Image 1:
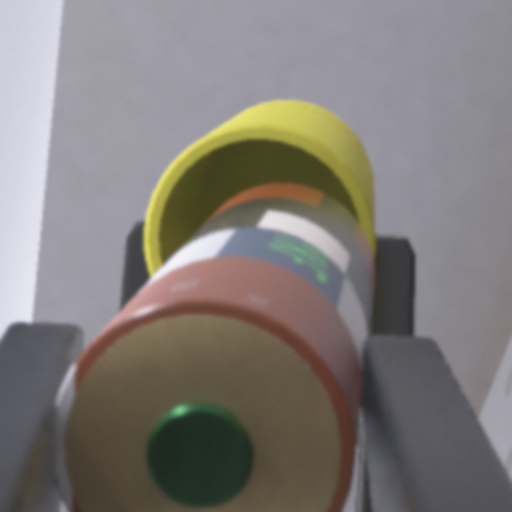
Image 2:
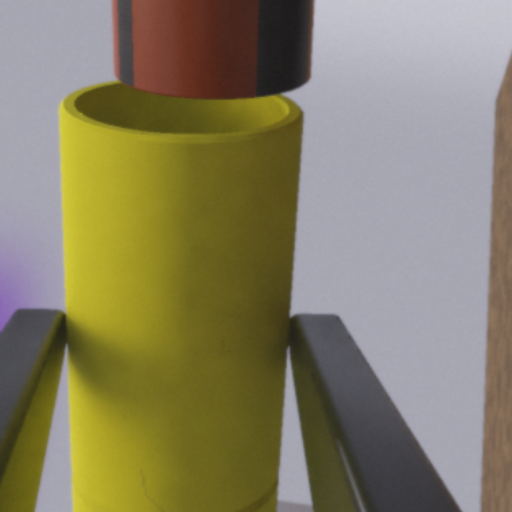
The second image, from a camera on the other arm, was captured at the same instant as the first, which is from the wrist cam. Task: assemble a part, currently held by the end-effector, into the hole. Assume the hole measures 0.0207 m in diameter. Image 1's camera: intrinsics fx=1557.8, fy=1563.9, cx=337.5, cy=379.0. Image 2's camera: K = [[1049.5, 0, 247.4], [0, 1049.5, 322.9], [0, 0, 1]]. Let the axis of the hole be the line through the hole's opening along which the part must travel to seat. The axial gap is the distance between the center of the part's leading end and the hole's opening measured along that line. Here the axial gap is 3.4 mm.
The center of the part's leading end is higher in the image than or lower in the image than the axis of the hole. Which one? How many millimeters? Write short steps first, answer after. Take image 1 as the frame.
Tip at (283, 274), hole at (259, 241)
Gap along the axis ≈ 3.4 mm
Pushed straight in, it lands at (285, 269)
Its miss has a component of 28.2 px down in the image
Scale that way ≈ 9.79 px/mm
Offset = 28.2 / 9.79 = 2.9 mm
Answer: 2.9 mm lower

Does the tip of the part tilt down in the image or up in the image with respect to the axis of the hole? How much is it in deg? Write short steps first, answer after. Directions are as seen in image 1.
Tip at (283, 274)
50 mm back along its center line: (229, 392)
If it were straight, that would be at (244, 387)
The difference has a component of 6.0 px down in the image
At about 14.25 px/mm, that's 6.0 / 14.25 = 0.4 mm
Its back end leans asin(0.4 / 50) = 0° that way
Answer: 0°

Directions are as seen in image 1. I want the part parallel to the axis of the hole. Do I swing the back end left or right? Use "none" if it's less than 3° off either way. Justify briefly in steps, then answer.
Tip at (283, 274)
50 mm back along its center line: (229, 392)
If it were straight, that would be at (244, 387)
The difference has a component of 15.0 px left
At about 14.55 px/mm, that's 15.0 / 14.55 = 1.0 mm
Its back end leans asin(1.0 / 50) = 1° that way, so its tip points right
Answer: none

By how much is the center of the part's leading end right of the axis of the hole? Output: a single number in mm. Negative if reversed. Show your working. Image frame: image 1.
Tip at (283, 274), hole at (259, 241)
Gap along the axis ≈ 3.4 mm
Pushed straight in, it lands at (285, 269)
Its miss has a component of 25.5 px right
Scale that way ≈ 9.81 px/mm
Offset = 25.5 / 9.81 = 2.6 mm
Answer: +2.6
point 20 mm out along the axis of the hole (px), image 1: (244, 271)
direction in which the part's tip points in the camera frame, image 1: [0.04, -0.23, 0.97]
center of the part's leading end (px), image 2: (212, 76)
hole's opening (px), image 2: (182, 104)
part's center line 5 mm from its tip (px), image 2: (213, 22)
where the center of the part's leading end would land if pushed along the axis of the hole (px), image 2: (211, 112)
